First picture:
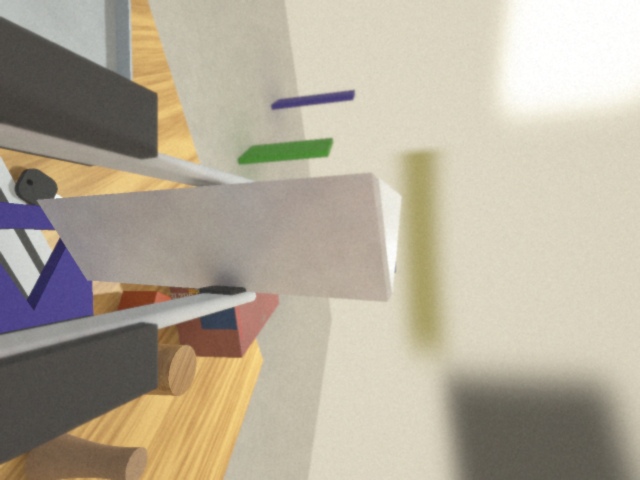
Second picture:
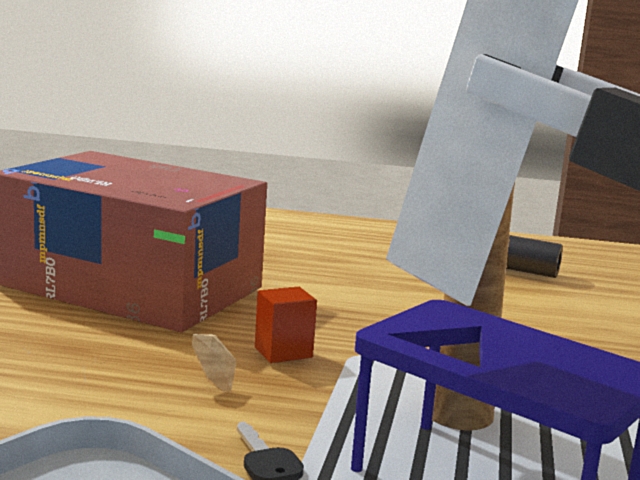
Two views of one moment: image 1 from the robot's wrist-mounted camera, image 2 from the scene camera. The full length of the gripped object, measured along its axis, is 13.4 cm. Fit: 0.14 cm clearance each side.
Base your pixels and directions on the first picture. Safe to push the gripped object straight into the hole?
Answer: No. Tilt the gripped object's back end 12° away from the viewer, pivoting on its leading end. Shift the gripped object 10.6 mm toward the bottom of the picture and 1.1 mm toward the viewer. Then guide it straight in.
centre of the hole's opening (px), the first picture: (32, 255)
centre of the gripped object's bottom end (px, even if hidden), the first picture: (85, 230)
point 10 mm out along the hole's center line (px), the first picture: (50, 255)
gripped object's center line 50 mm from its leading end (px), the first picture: (170, 228)
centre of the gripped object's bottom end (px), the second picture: (441, 279)
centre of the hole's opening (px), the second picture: (449, 341)
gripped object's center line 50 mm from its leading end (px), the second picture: (483, 154)
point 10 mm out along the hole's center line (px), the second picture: (452, 318)
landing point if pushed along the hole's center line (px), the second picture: (433, 348)
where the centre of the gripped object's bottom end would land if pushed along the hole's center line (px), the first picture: (33, 232)
